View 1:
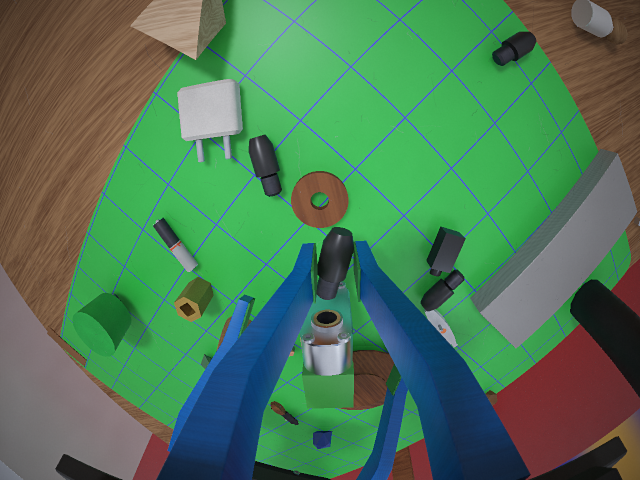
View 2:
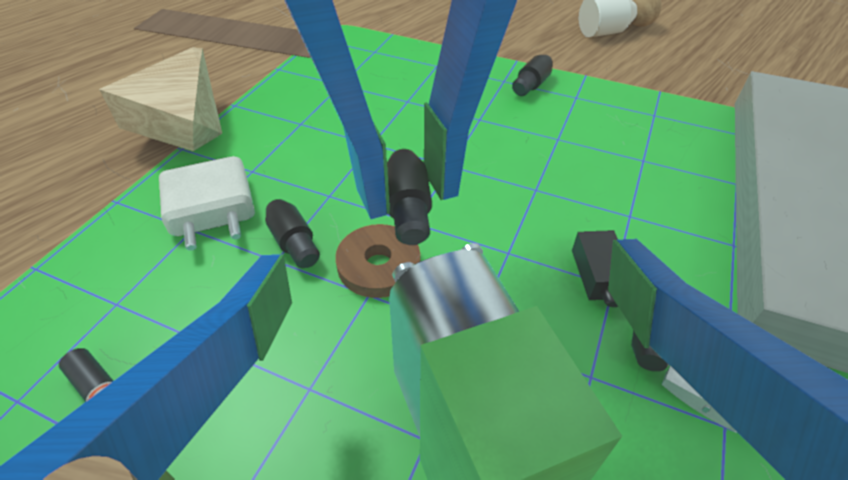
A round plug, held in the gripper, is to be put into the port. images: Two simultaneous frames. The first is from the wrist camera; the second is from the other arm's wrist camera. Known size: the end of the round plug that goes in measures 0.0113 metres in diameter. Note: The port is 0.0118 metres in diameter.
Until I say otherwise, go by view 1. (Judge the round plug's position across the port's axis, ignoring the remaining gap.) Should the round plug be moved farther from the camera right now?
Yes

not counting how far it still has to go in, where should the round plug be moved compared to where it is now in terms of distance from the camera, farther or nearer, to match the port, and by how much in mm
farther, 3.9 mm

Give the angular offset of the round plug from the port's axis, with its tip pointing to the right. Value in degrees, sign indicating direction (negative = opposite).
-15.1

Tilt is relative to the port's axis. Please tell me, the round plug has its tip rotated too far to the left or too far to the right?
Too far to the left.

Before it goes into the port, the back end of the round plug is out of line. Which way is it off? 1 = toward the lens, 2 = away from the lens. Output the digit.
1

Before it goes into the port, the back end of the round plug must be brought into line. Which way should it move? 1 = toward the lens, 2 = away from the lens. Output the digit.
2
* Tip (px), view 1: (325, 295)
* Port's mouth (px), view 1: (326, 317)
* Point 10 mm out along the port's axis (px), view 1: (325, 303)
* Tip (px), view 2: (413, 237)
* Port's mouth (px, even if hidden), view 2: (434, 287)
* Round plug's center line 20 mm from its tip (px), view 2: (407, 193)
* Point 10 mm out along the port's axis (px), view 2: (422, 263)
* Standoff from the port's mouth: 18.2 mm
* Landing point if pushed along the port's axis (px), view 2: (435, 279)
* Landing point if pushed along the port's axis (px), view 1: (326, 321)
